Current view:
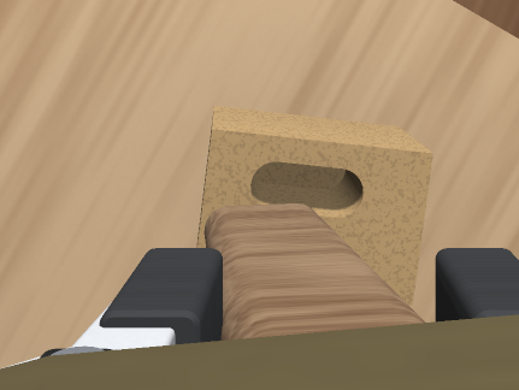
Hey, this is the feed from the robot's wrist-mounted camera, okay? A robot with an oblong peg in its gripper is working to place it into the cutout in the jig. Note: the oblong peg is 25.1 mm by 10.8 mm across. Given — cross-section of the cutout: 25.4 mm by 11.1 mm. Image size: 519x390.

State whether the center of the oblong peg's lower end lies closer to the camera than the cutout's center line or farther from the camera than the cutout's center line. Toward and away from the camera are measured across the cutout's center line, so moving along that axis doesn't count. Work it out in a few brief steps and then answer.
Tip at [263, 230], cutout at [307, 189]
Gap along the axis ≈ 5.9 mm
Pushed straight in, it lands at [261, 221]
Its miss has a component of 17.7 px farther from the camera
Scale that way ≈ 4.41 px/mm
Offset = 17.7 / 4.41 = 4.0 mm
Final answer: Farther
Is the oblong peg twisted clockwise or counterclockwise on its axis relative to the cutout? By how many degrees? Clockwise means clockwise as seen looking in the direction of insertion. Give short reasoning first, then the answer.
Across its tip, its midline runs from [204, 232] to [320, 227]
Matched to the cutout, that would run from [205, 224] to [319, 234]
So it's rolled about 7° counterclockwise
Final answer: Counterclockwise, 7°
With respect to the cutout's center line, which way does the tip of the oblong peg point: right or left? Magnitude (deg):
Left, 5°
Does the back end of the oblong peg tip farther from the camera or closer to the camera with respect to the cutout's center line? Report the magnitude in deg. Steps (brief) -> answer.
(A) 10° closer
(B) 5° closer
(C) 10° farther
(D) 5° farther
Tip at [263, 230]
50 mm back along its center line: [295, 291]
If it were straight, that would be at [279, 329]
The difference has a component of 30.4 px closer to the camera
At about 6.41 px/mm, that's 30.4 / 6.41 = 4.7 mm
Its back end leans asin(4.7 / 50) = 5° that way, so its tip points farther from the camera
Final answer: B
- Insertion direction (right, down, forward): [-0.10, -0.05, 0.99]
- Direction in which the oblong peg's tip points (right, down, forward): [-0.15, 0.07, 0.99]
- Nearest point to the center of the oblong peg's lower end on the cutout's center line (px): [310, 196]
